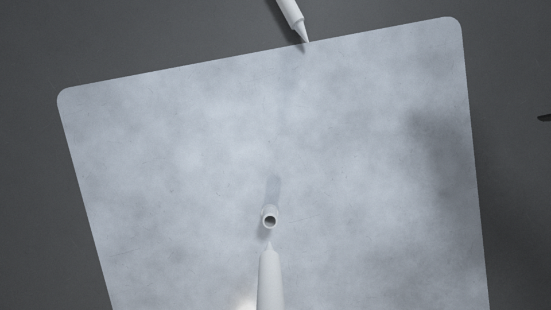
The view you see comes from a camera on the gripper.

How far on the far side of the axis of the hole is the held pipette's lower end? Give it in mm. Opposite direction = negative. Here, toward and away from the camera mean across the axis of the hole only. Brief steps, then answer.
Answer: Leading end at (269, 242), hole at (270, 221)
Gap along the axis ≈ 36.0 mm
Pushed straight in, it lands at (268, 224)
Its miss has a component of 2.7 px further from the camera
Scale that way ≈ 0.95 px/mm
Offset = 2.7 / 0.95 = 2.8 mm
=> 2.8

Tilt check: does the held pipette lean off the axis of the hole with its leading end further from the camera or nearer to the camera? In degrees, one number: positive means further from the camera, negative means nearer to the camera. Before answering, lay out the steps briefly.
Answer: If it were straight, the held pipette would be seen about 29° from end-on
It's seen about 32° from end-on
Its rear end leans 32 - 29 = 3° further from the camera, so its leading end points nearer to the camera
=> -3
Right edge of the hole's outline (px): (275, 221)
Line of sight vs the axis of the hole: 23 deg
